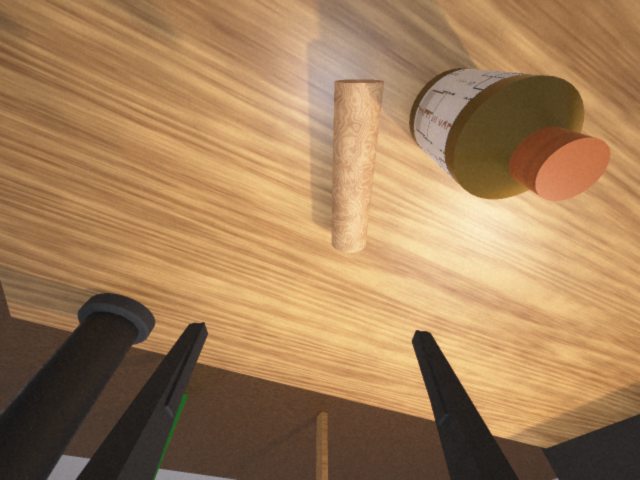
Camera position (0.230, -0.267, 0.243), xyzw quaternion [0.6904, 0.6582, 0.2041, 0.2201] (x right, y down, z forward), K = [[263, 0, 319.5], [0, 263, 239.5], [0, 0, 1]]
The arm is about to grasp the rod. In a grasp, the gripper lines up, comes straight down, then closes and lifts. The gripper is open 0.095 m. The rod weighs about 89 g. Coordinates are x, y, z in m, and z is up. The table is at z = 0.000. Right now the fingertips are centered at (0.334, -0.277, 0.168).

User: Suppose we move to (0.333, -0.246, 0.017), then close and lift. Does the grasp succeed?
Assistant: Yes

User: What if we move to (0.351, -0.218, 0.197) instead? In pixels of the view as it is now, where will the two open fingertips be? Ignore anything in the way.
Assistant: (339, 412) and (574, 419)

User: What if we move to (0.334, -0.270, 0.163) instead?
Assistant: (226, 318) and (426, 325)
